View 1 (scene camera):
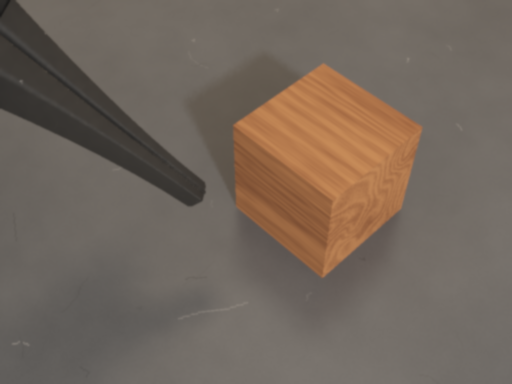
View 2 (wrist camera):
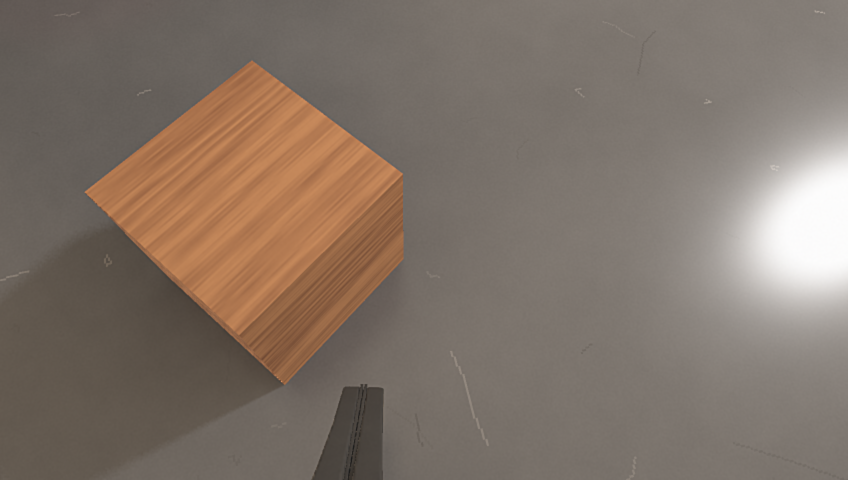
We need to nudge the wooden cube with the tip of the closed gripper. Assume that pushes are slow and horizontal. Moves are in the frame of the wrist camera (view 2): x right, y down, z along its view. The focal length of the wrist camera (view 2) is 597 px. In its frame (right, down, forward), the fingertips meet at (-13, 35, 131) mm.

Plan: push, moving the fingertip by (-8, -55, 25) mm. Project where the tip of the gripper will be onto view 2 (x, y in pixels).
(342, 162)

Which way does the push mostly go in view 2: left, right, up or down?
up

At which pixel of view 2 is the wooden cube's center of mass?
(269, 230)

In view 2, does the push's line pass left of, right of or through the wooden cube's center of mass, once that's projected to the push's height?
Right of it

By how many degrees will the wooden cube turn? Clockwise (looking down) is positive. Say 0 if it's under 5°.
-33

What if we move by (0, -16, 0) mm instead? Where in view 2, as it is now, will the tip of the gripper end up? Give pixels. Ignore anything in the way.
(364, 325)
